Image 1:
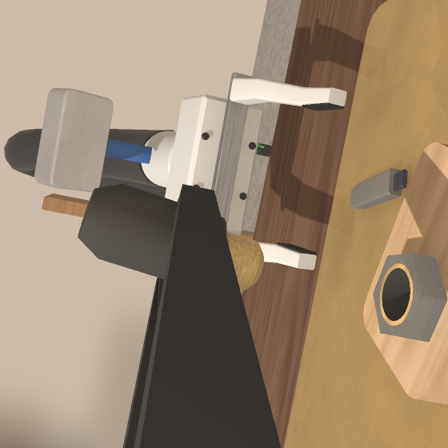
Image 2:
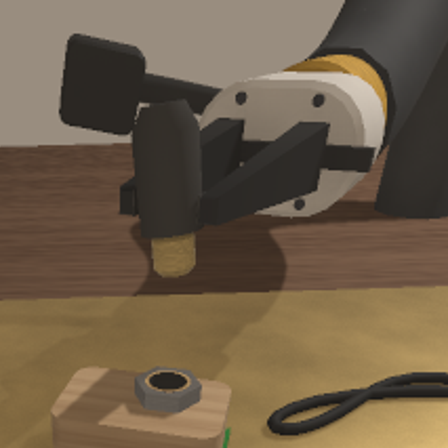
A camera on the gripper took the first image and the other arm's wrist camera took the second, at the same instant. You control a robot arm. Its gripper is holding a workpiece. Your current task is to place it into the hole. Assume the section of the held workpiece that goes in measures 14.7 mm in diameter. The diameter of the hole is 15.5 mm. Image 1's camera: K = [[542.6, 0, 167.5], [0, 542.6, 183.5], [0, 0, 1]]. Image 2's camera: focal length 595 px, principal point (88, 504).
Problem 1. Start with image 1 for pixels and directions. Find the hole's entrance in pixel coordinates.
(395, 294)

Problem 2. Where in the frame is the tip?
(255, 268)

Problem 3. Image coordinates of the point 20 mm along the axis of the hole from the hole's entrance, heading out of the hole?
(330, 282)

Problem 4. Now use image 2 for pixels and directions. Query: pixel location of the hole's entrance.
(167, 381)

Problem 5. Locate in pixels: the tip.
(175, 272)

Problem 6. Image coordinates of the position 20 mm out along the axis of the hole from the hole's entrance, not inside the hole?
(171, 333)

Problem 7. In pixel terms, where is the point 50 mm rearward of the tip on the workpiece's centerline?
(162, 106)

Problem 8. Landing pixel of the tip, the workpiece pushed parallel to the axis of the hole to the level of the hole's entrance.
(167, 381)

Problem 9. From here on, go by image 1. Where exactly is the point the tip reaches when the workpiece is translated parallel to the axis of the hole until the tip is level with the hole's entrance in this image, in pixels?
(395, 294)

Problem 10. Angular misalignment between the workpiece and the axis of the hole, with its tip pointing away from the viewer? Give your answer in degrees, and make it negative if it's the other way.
6

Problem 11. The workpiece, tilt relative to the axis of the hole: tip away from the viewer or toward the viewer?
away

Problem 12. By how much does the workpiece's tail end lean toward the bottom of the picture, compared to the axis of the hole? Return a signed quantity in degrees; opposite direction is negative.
-7

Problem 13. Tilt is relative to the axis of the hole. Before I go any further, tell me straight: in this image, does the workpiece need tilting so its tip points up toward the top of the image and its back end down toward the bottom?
Yes
